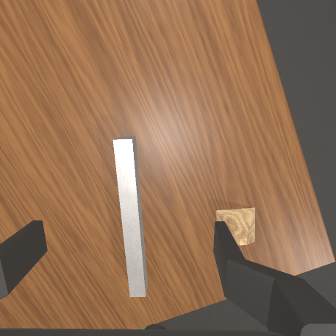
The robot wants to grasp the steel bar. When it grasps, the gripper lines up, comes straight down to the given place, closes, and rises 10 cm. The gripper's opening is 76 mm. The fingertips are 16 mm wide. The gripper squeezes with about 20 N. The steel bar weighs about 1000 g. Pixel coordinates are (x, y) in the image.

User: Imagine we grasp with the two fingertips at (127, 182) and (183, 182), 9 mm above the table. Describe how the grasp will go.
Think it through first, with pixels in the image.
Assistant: Way in: a finger hits the steel bar at (123, 180).
Answer: A finger hits the steel bar on the way in.
